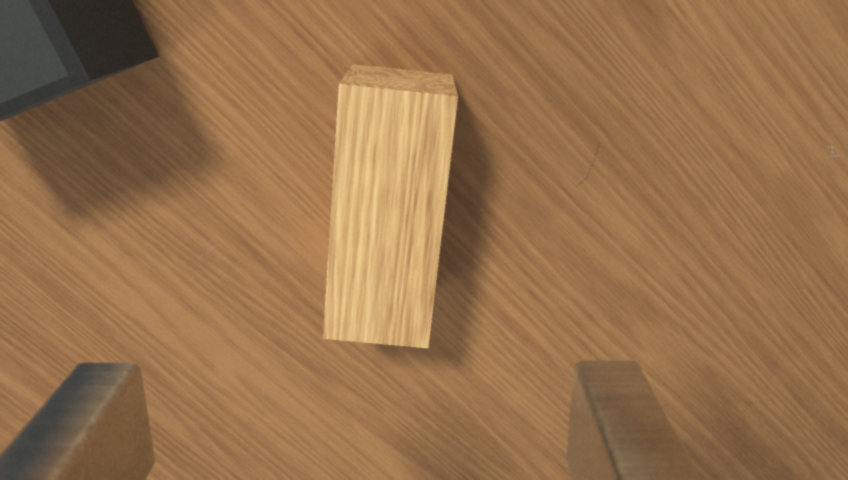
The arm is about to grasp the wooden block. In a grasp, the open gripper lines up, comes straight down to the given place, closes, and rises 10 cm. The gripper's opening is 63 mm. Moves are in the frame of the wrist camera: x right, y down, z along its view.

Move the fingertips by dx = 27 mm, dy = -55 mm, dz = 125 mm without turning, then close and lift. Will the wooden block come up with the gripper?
No.

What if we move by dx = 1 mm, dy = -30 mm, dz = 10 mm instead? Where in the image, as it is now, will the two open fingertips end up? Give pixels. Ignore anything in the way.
(179, 217) and (562, 215)

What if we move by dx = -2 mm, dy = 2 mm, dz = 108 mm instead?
(276, 336) and (489, 335)

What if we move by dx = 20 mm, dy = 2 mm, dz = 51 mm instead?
(328, 367) and (616, 366)

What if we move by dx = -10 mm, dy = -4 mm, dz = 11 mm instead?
(113, 373) and (493, 371)

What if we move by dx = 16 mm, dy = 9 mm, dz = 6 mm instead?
(265, 462) and (661, 460)

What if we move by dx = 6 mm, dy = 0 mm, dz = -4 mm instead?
(178, 420) and (613, 418)
